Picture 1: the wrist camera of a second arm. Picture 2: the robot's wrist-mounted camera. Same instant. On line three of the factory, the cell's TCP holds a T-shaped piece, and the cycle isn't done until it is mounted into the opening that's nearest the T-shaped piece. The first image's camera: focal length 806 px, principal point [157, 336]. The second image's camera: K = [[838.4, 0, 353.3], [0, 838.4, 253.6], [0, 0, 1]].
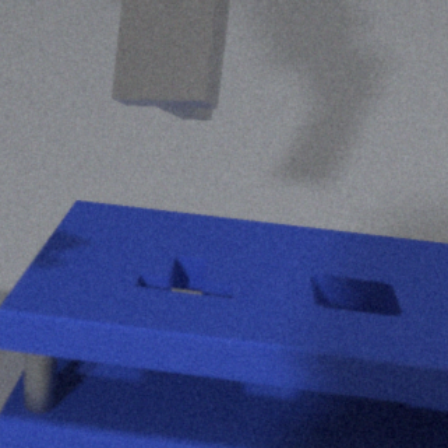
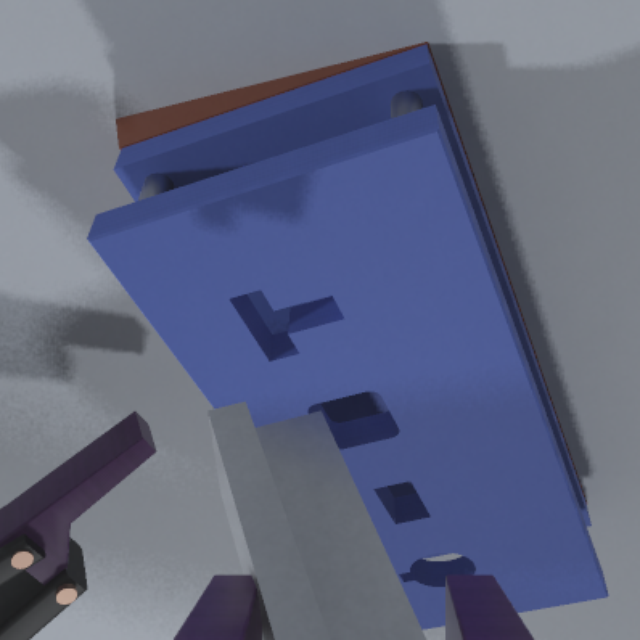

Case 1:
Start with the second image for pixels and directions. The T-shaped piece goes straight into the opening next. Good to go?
No. Tilt the T-shaped piece's back end 18° to the left and 10° away from the viewer, pivoting on its tip. Roll it 21° anticlockwise, as seen from its back end. Shift the T-shaped piece 2.1 mm to the right and 3.4 mm away from the viewer. Then push it straight in.
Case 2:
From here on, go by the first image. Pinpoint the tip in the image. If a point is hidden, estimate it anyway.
[178, 110]
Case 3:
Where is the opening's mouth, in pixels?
[187, 273]
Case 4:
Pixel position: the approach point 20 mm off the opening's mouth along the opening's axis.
[199, 154]
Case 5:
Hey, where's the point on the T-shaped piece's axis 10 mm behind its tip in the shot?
[185, 42]
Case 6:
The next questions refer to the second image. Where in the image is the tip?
[269, 438]
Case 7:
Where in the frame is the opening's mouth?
[293, 319]
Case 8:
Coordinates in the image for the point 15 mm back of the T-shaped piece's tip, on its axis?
[300, 523]
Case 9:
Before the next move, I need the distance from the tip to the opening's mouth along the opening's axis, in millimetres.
26.4
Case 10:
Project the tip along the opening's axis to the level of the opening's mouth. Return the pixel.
[282, 303]
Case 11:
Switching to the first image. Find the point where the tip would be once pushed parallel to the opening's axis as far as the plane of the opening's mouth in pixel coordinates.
[163, 271]
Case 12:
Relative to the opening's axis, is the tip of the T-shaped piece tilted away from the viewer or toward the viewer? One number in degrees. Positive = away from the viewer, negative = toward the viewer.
-21
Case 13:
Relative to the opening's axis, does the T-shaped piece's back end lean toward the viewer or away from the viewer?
away
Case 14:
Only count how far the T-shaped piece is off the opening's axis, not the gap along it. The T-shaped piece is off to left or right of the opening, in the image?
Left
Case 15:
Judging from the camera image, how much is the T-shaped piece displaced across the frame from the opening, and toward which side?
4.0 mm toward the left
